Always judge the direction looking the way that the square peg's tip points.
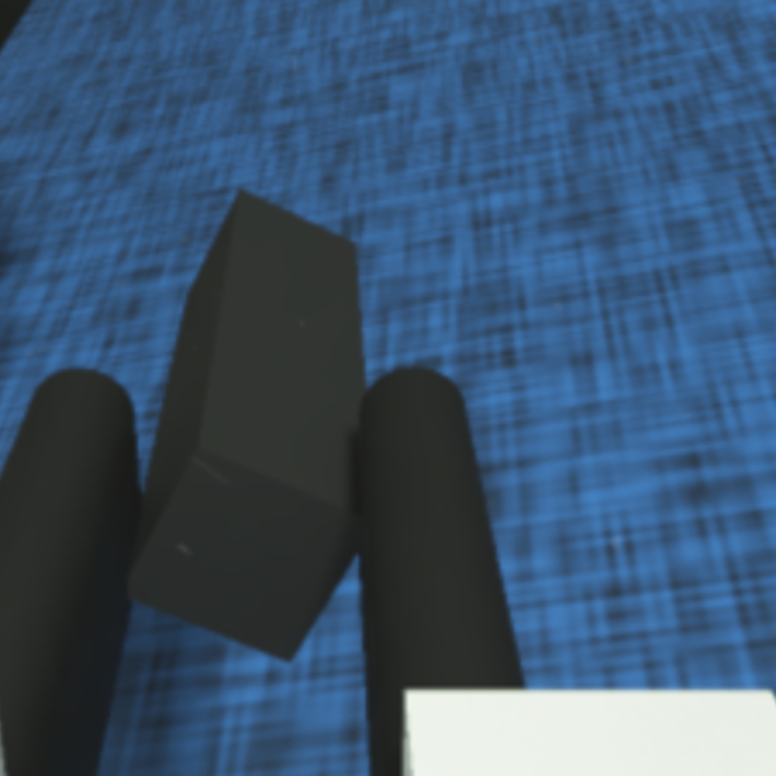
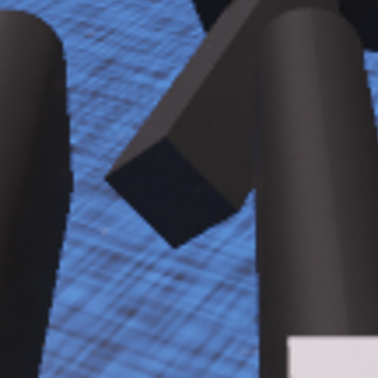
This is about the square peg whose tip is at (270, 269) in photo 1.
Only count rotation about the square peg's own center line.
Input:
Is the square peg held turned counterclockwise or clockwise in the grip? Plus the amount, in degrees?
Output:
Clockwise, 27°

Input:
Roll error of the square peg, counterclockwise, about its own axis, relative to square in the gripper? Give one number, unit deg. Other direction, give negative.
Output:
-27

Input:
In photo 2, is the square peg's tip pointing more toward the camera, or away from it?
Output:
Toward
